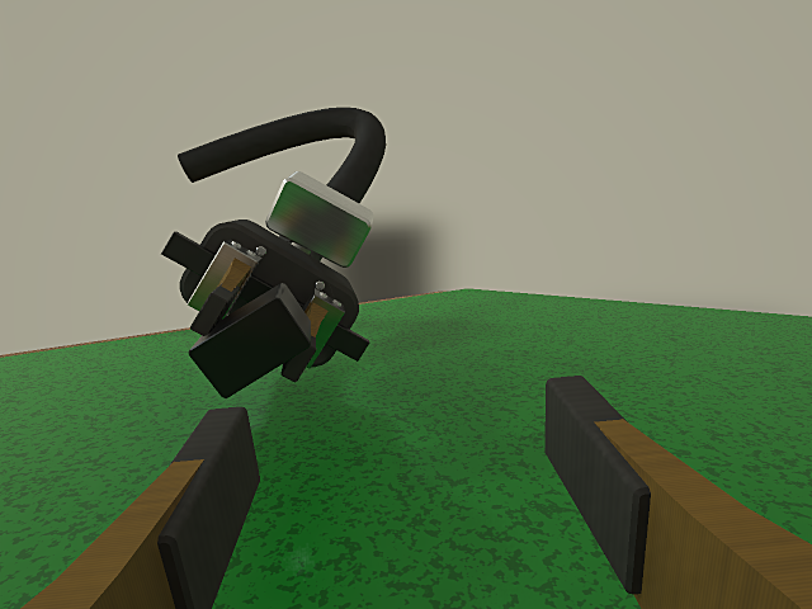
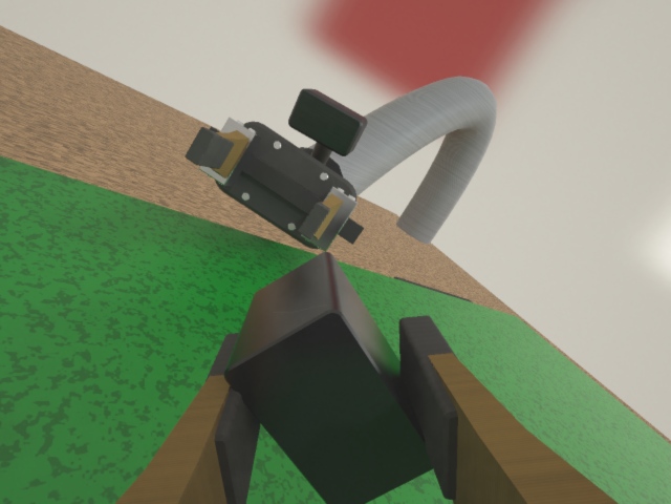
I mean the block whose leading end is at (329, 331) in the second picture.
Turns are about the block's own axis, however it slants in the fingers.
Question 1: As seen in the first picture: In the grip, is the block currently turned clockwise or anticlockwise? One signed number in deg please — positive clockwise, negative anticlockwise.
27
